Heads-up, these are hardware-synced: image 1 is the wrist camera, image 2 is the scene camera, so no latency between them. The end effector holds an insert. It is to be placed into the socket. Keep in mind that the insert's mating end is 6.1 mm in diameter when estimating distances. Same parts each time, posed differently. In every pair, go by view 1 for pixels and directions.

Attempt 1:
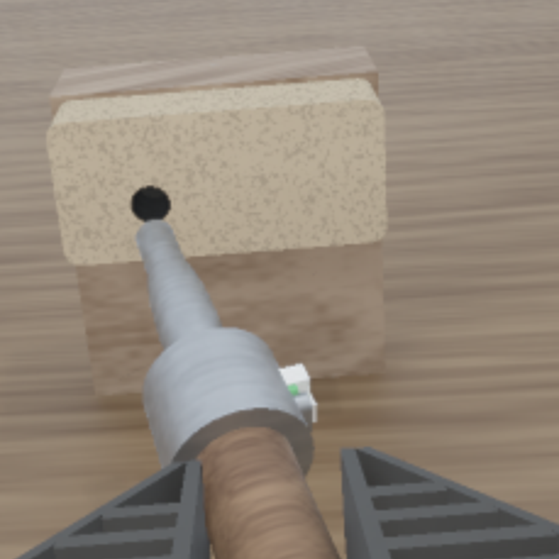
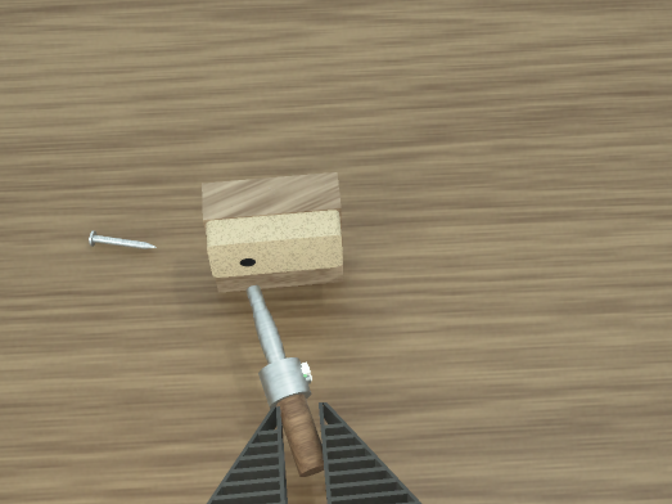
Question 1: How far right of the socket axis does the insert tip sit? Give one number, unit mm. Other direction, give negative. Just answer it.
1.4
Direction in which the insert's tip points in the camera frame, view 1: [-0.29, -0.48, 0.83]
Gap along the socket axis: 12.8 mm

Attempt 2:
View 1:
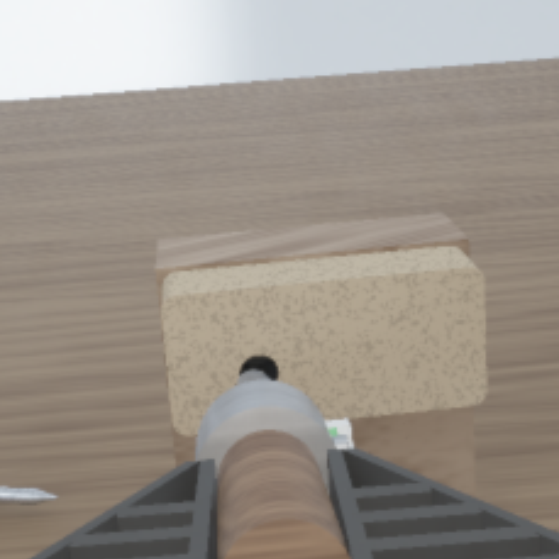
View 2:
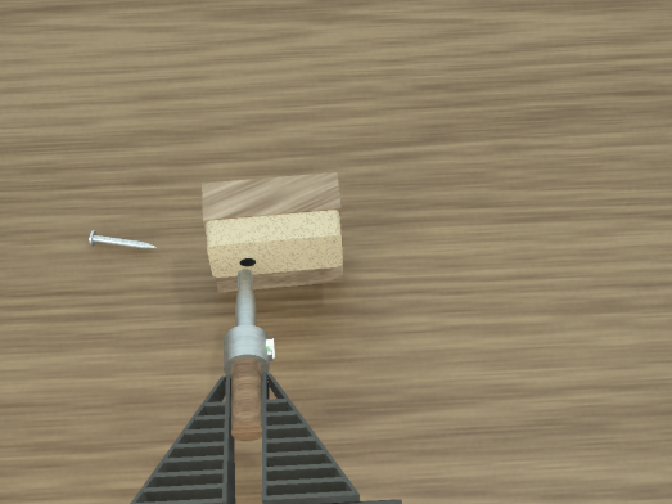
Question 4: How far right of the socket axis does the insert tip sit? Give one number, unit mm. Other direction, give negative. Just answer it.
-1.4
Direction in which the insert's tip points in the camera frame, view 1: [-0.05, -0.01, 1.00]
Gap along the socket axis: 5.4 mm

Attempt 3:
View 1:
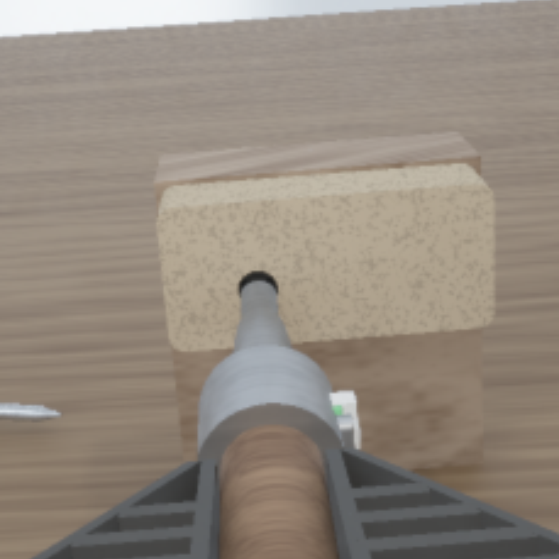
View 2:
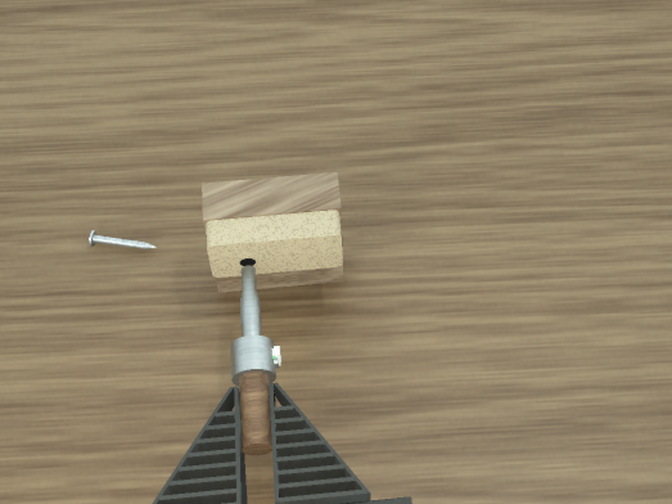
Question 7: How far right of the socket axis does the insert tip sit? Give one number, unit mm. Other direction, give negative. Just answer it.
0.0
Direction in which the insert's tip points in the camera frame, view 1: [-0.04, -0.28, 0.96]
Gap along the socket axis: 3.3 mm

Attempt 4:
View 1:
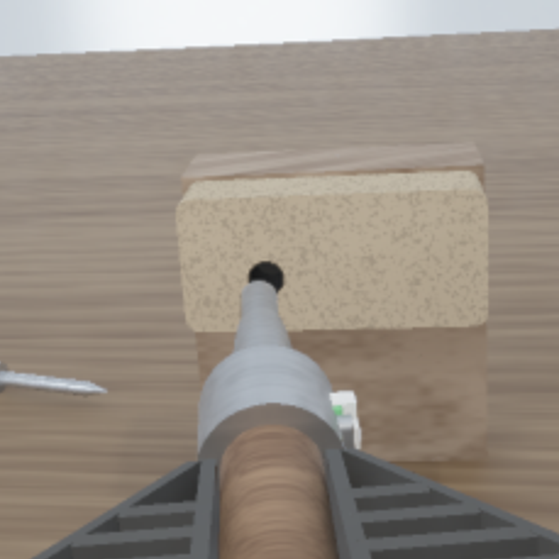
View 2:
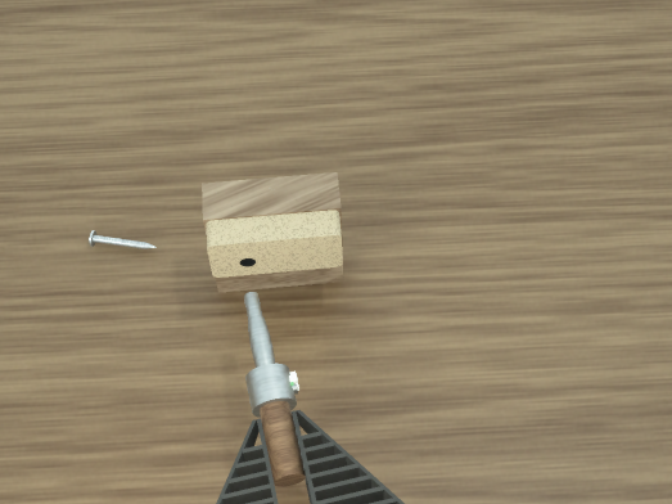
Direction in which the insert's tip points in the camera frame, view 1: [-0.04, -0.28, 0.96]
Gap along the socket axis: 18.1 mm
